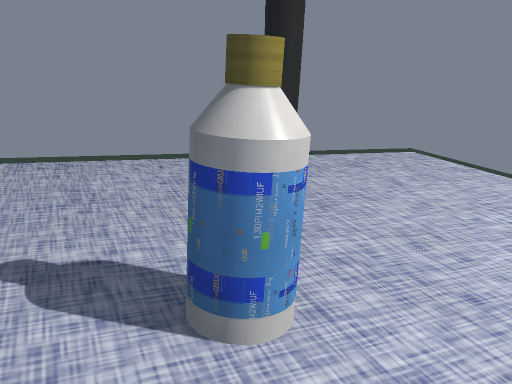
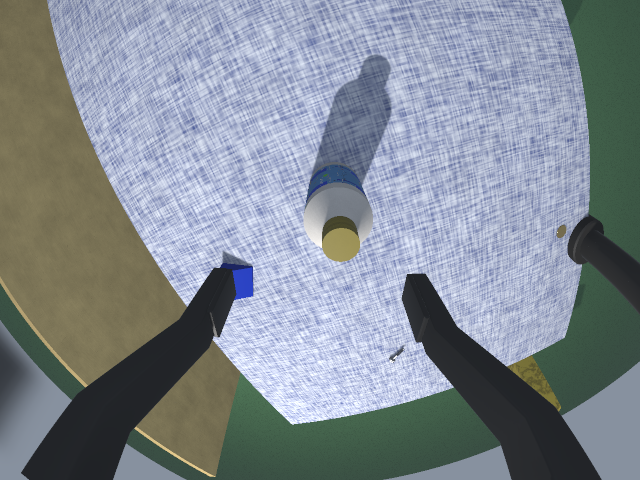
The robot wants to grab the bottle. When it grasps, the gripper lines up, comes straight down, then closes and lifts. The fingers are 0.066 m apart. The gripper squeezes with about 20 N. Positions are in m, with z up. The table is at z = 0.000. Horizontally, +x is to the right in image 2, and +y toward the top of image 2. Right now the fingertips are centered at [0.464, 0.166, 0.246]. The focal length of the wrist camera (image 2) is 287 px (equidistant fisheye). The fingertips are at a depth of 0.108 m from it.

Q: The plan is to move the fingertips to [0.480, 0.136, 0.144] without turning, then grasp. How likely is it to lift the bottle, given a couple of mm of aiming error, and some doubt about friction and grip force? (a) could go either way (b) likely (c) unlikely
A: b

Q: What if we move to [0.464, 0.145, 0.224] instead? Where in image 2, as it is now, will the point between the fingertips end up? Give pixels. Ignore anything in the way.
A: [320, 293]

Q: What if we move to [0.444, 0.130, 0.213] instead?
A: [282, 302]

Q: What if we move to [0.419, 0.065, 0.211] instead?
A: [256, 368]

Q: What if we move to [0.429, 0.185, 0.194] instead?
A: [252, 195]

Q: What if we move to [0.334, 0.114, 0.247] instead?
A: [105, 344]

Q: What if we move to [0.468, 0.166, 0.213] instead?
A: [328, 244]

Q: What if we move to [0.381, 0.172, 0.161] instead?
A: [198, 200]

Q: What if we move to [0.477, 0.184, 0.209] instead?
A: [347, 207]
